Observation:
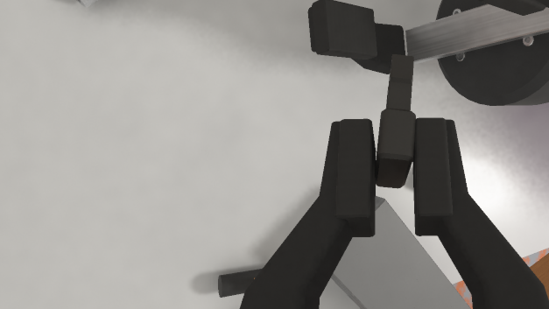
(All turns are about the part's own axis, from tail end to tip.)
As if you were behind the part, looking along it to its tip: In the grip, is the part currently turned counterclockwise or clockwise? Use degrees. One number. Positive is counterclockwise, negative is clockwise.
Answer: -5.5
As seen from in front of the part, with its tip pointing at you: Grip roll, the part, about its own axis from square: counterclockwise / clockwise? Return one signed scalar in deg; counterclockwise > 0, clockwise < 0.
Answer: 5.5
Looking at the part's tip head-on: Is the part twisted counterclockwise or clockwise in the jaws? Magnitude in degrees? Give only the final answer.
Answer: 5.5 degrees counterclockwise
